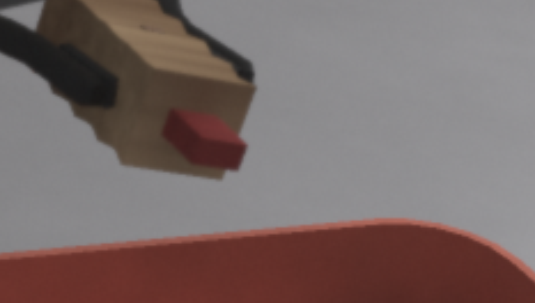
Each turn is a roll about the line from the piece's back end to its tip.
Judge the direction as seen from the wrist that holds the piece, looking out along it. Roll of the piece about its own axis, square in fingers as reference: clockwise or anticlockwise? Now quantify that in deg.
Anticlockwise, 12°

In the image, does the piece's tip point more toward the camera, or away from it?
Toward
